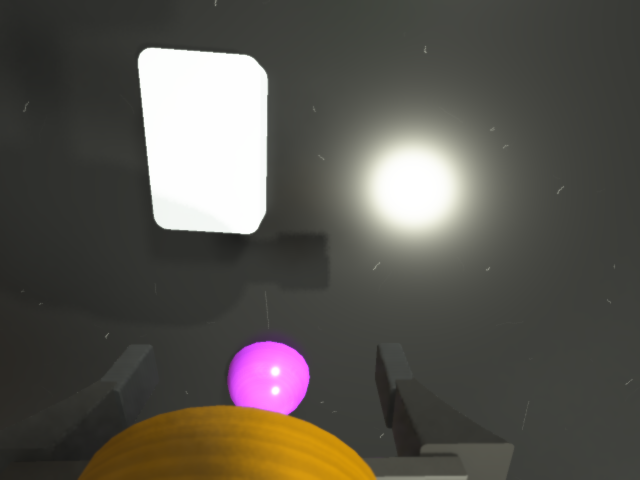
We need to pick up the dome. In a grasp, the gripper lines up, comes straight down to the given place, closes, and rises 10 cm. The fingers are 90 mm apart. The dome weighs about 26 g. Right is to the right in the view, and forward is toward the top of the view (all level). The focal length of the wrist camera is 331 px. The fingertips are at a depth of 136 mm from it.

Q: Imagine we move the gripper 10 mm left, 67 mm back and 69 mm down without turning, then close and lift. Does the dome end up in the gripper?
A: Yes.
